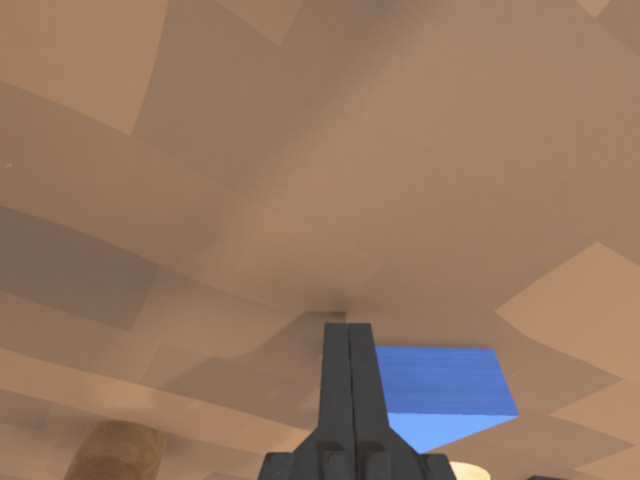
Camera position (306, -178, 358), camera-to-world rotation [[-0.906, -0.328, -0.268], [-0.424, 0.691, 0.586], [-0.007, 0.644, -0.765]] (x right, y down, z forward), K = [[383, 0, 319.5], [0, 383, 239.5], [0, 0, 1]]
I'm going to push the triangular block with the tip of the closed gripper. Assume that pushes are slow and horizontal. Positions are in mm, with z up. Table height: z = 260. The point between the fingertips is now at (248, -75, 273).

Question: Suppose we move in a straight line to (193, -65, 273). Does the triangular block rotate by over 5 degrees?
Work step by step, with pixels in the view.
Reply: The push goes from (346, 336) to (451, 383).
In the view, it goes mostly right.
The center of mass is at (411, 398).
The push's line passes above the center of mass.
Pushing right, above the center of mass, turns it clockwise.
Answer: Yes
